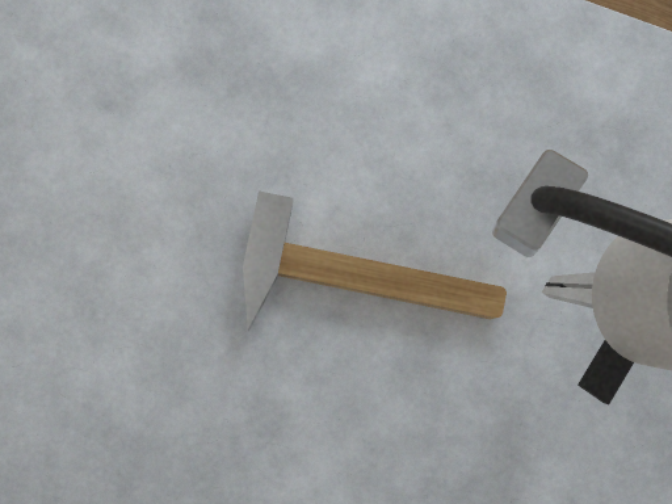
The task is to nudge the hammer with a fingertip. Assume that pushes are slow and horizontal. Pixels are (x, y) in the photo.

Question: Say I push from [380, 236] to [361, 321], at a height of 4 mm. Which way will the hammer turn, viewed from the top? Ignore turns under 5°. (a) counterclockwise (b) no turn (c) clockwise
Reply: c
